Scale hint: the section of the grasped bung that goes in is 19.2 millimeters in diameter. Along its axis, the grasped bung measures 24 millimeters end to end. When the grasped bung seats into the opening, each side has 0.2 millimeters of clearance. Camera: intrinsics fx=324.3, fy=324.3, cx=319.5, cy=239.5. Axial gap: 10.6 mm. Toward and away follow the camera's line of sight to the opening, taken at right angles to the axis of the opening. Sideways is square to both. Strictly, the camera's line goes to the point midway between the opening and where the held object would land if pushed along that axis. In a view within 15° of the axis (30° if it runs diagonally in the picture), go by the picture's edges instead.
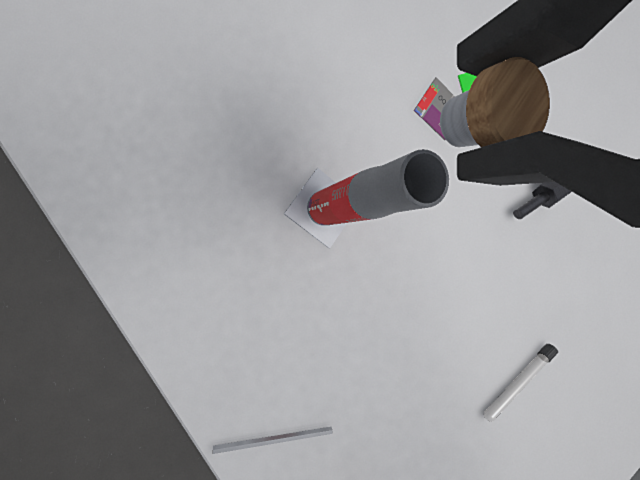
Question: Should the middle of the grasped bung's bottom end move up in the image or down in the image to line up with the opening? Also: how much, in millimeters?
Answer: down, 15.1 mm
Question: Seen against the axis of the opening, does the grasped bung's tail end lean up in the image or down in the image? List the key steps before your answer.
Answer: Leading end at [459, 122]
20 mm back along its center line: [509, 107]
If it were straight, that would be at [506, 99]
The difference has a component of 8.7 px down in the image
At about 3.3 px/mm, that's 8.7 / 3.3 = 2.6 mm
Its tail end leans asin(2.6 / 20) = 7° that way, so its leading end points up in the image
So: down
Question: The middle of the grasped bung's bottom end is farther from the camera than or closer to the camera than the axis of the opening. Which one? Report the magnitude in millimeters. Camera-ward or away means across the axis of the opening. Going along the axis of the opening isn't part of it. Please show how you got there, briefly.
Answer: Leading end at [459, 122], opening at [425, 178]
Gap along the axis ≈ 10.6 mm
Pushed straight in, it lands at [440, 131]
Its miss has a component of 28.5 px farther from the camera
Scale that way ≈ 2.11 px/mm
Offset = 28.5 / 2.11 = 13.5 mm
So: farther, 13.5 mm
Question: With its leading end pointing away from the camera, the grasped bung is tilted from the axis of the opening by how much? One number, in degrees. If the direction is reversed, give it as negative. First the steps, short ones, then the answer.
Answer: If it were straight, the grasped bung would be seen about 45° from end-on
It's seen about 46° from end-on
Its tail end leans 46 - 45 = 1° farther from the camera, so its leading end points closer to the camera
So: -1
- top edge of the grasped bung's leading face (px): [454, 97]
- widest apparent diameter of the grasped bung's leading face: 51 px
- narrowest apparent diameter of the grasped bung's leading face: 37 px
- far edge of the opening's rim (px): [444, 170]
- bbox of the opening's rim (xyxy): [404, 153, 446, 203]
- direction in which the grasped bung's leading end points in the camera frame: [-0.37, -0.11, 0.92]
